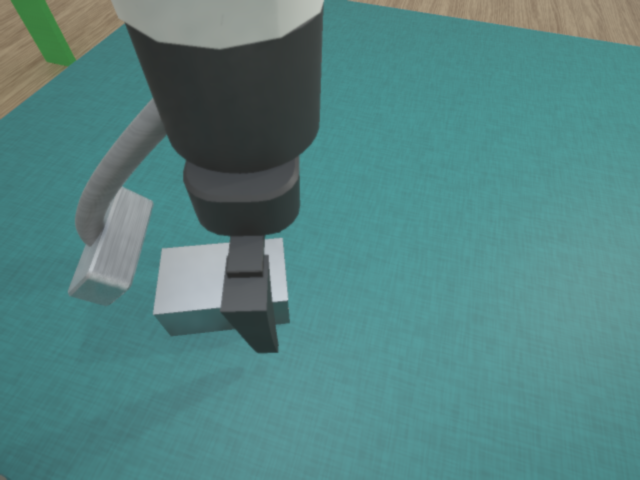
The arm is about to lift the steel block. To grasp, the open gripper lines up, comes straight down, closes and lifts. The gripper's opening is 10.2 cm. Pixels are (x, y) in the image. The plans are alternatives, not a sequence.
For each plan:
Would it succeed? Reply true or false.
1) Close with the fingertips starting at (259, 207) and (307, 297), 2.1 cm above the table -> false
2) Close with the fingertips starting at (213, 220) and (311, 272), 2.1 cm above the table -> false
